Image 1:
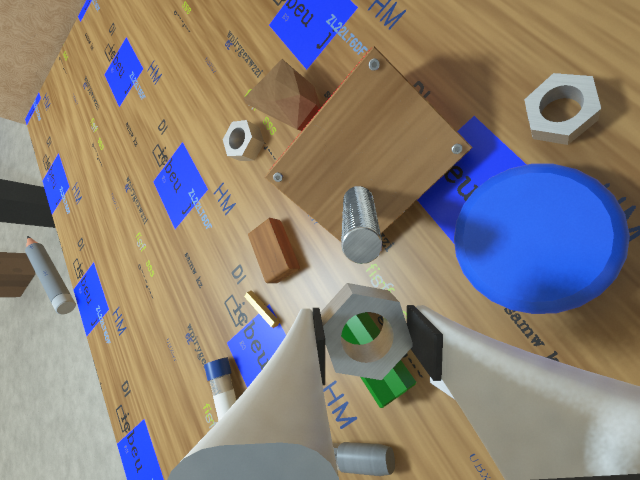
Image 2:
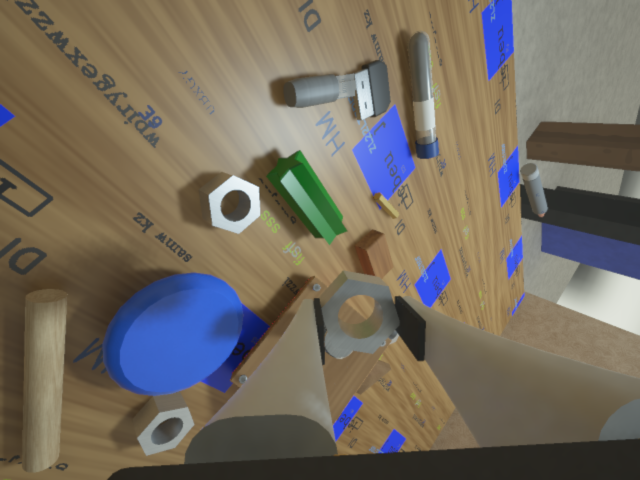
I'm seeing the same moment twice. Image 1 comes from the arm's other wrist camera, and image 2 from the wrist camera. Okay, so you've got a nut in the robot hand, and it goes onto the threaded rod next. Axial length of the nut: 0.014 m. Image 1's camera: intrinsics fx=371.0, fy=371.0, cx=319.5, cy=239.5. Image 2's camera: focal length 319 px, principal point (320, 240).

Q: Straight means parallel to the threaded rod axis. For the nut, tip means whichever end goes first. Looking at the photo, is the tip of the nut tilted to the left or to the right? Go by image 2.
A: To the right.

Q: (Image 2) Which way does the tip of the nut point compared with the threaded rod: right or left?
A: Right

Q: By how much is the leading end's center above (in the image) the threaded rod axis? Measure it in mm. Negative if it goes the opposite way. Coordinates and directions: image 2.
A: 17.7

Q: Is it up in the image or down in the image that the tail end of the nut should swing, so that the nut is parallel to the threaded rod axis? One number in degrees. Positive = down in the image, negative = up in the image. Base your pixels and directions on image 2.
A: -17

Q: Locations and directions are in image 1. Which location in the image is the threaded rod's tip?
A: (362, 246)

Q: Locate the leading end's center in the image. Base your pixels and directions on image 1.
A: (359, 322)

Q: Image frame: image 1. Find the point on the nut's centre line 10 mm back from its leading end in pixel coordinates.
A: (365, 333)

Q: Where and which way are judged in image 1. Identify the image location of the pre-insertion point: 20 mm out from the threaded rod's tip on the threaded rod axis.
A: (364, 271)

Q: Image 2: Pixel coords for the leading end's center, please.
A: (354, 304)

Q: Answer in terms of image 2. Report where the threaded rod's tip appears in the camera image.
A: (340, 341)

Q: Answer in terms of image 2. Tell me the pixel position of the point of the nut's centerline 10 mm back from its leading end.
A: (358, 313)

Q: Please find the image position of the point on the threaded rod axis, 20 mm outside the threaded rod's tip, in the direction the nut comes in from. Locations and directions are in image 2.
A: (352, 349)

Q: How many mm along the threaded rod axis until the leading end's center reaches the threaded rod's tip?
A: 23.7 mm

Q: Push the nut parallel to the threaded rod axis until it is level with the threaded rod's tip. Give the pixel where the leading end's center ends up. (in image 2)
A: (340, 302)

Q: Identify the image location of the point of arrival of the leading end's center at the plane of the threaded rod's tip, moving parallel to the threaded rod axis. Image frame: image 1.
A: (358, 286)
